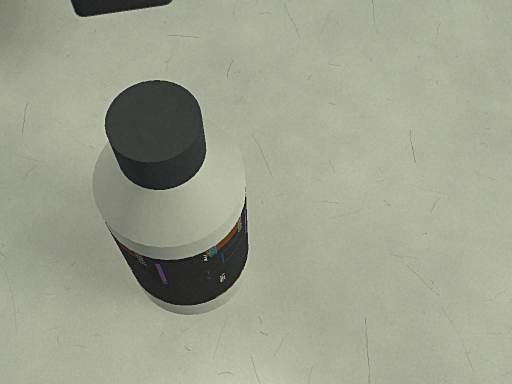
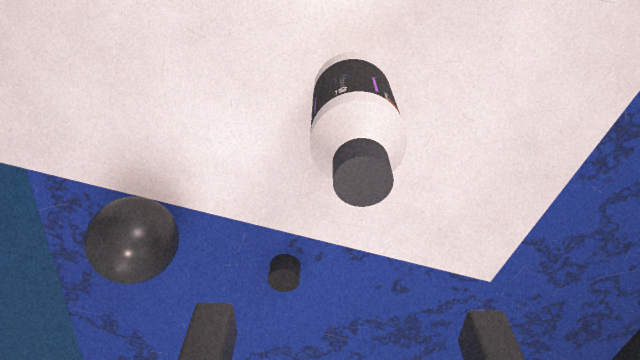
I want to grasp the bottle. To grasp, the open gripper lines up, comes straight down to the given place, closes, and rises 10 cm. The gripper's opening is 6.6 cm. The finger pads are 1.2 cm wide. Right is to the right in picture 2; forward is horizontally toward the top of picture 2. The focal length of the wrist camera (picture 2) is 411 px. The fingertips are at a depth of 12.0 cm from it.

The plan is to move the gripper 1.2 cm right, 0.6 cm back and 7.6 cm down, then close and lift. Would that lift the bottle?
No.

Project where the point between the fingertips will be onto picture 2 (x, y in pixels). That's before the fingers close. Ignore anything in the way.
[367, 191]

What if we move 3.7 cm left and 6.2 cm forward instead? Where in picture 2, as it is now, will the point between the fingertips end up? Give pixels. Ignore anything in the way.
[184, 131]

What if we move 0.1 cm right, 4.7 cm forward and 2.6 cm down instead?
[355, 138]

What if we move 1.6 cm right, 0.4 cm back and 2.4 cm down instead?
[390, 271]

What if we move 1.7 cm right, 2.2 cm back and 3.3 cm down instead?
[386, 287]
